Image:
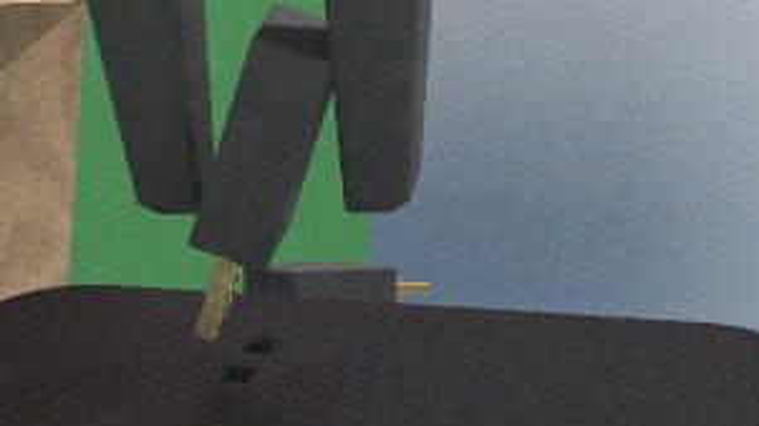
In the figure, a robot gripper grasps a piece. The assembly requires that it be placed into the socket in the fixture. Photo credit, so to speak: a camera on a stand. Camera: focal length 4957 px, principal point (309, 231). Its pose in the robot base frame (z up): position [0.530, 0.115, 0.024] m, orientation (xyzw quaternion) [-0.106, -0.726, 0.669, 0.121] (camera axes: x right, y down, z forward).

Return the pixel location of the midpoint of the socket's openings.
(247, 359)
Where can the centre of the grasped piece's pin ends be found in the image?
(210, 325)
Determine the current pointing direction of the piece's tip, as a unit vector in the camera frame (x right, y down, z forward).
[-0.29, 0.90, 0.31]
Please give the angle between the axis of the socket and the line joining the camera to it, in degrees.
65°
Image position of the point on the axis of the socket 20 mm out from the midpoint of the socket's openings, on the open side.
(225, 112)
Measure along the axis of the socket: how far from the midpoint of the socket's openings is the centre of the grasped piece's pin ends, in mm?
3.2 mm
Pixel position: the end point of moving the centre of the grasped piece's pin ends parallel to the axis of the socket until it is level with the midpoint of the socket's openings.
(214, 364)
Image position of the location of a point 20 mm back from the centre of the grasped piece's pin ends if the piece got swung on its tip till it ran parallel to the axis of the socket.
(187, 76)
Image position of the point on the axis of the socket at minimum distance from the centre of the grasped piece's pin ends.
(243, 320)
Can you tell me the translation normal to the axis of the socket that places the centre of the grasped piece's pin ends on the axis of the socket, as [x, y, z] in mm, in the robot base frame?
[-2.4, 0.4, 0.4]
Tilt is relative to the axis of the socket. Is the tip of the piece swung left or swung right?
It's swung left.
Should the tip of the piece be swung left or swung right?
It should be swung right.
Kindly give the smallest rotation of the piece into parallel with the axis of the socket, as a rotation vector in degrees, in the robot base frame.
[2, 20, -6]
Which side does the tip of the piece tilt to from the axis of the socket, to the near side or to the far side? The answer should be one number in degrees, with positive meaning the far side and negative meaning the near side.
-3
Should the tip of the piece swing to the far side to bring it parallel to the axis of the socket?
Yes
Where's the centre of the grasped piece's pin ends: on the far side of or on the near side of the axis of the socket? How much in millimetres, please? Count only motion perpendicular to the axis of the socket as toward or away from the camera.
Near side, 0.3 mm
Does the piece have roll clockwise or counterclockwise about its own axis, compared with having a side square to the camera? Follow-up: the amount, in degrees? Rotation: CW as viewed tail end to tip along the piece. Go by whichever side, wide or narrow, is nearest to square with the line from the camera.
Clockwise, 4°
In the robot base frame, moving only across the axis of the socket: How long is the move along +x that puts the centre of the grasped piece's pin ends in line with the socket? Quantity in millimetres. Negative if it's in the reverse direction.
-2.4
